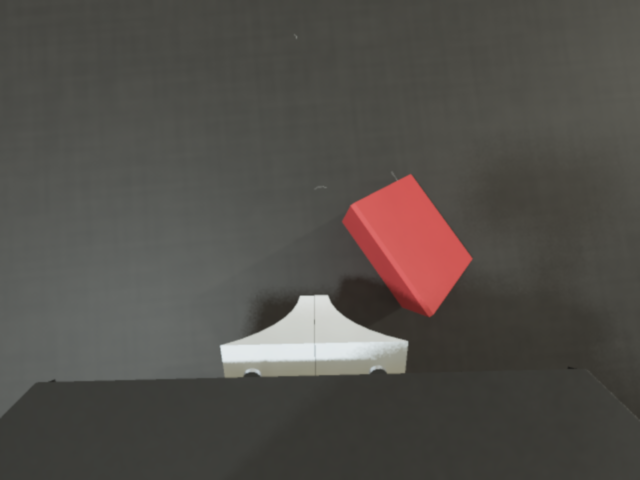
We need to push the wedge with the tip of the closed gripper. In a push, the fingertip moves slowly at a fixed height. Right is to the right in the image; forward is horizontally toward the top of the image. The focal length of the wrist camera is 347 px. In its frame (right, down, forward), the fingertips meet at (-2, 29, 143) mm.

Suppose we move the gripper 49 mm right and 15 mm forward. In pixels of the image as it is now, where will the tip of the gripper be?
(430, 274)

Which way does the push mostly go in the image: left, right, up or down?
right

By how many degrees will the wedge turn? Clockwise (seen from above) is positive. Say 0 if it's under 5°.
-32

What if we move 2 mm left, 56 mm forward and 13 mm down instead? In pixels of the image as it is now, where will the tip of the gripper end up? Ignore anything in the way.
(309, 185)

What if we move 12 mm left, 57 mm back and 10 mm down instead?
(286, 445)

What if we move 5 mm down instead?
(314, 309)

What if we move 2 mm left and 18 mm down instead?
(310, 306)

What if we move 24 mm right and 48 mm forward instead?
(370, 196)
